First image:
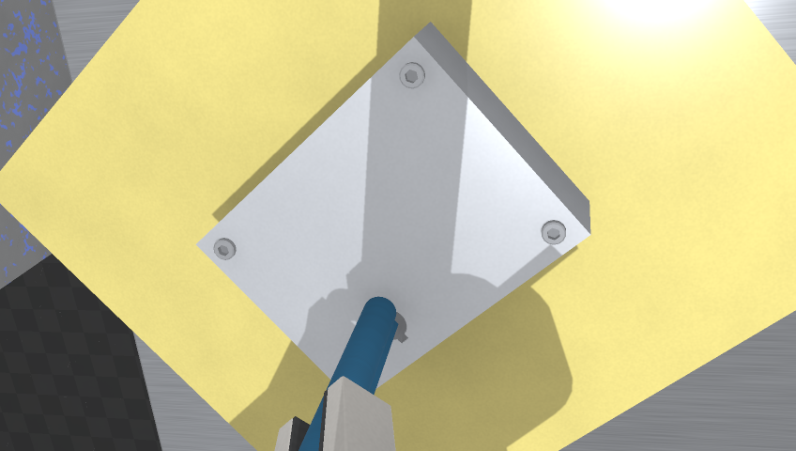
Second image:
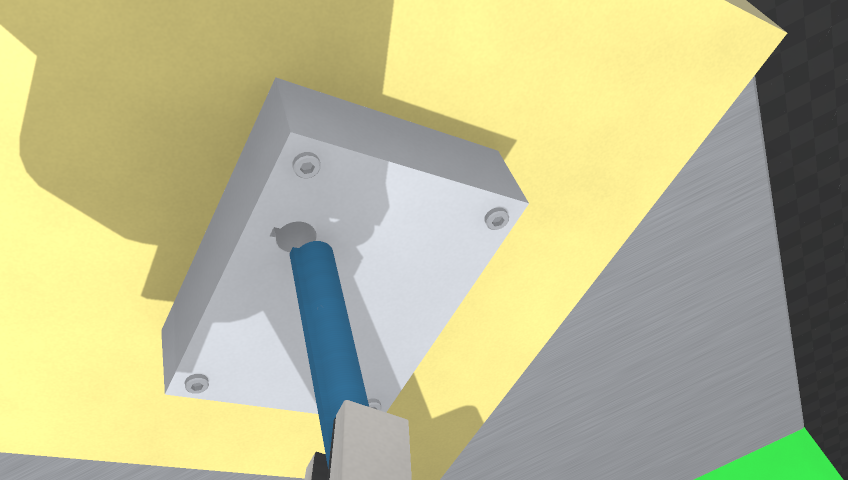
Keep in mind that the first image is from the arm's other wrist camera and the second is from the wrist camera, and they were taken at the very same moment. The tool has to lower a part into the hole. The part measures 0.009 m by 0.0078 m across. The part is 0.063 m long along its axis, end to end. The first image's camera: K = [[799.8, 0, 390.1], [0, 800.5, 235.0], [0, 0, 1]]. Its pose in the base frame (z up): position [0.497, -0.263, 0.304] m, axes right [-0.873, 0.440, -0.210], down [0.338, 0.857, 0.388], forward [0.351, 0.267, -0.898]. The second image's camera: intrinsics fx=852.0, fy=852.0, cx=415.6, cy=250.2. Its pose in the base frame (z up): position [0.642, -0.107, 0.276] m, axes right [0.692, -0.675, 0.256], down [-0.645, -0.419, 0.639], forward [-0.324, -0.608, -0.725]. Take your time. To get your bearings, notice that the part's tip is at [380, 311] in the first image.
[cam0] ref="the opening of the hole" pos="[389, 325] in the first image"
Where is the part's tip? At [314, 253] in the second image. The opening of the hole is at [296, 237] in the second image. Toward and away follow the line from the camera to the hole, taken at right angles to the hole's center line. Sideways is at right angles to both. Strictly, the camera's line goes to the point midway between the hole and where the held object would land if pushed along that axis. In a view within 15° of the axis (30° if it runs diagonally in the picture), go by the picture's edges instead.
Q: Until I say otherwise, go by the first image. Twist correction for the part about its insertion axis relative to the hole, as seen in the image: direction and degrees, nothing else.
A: clockwise 3°
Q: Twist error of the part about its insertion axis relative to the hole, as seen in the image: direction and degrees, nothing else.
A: counterclockwise 3°
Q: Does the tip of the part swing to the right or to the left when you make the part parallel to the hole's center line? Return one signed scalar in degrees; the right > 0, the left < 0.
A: 1
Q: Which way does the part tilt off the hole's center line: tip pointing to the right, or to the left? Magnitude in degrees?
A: left, 1 degree
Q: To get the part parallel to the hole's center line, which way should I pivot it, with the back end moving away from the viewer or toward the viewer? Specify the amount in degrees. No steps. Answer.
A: away, 4 degrees
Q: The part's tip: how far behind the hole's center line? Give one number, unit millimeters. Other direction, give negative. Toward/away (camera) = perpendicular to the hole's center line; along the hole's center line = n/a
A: -3
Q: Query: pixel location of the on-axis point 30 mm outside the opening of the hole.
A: [358, 397]
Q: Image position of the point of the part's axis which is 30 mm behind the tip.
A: [353, 376]
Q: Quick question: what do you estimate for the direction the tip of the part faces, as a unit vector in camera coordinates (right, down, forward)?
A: [0.16, -0.34, 0.92]
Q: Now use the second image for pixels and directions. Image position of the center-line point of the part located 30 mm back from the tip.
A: [338, 368]
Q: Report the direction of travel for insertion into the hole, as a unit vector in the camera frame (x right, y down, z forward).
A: [-0.26, -0.64, 0.73]
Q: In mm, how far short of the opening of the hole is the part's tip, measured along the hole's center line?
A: 2 mm
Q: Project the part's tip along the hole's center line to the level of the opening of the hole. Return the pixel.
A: [312, 248]
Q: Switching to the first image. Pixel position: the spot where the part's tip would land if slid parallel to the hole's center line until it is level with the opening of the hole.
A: [381, 307]
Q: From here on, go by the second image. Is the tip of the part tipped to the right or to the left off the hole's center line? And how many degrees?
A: right, 2 degrees
